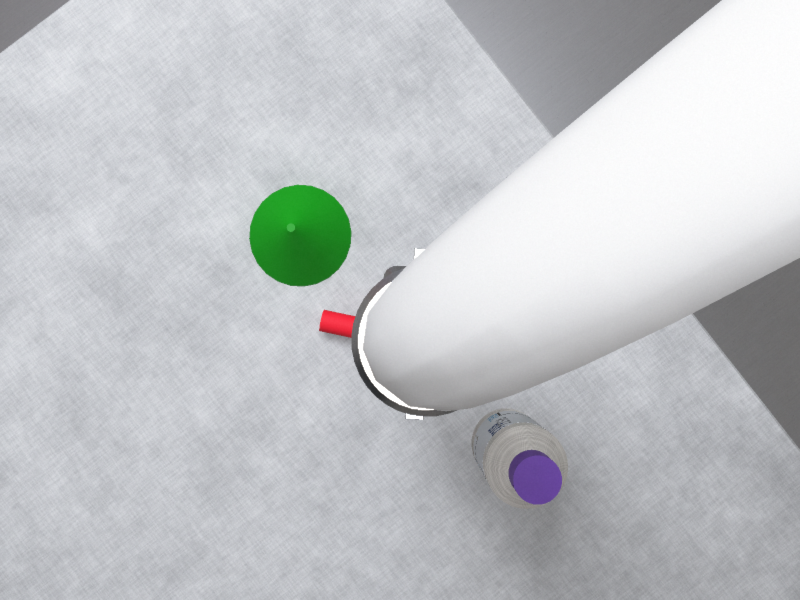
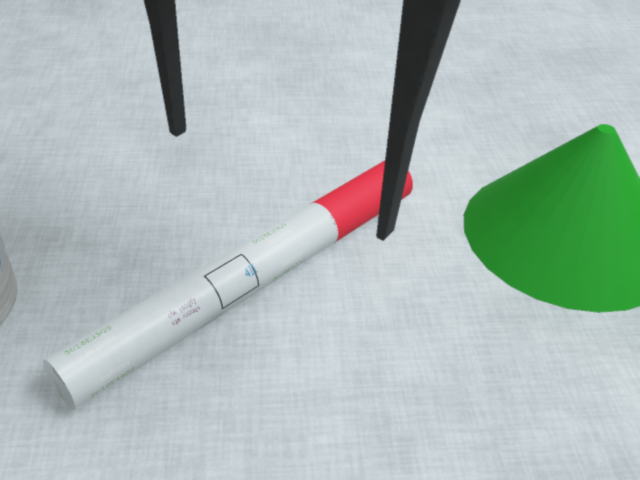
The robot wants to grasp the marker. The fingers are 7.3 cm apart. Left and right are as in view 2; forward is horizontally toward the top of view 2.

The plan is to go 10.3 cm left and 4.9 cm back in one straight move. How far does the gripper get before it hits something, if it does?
About 5.3 cm
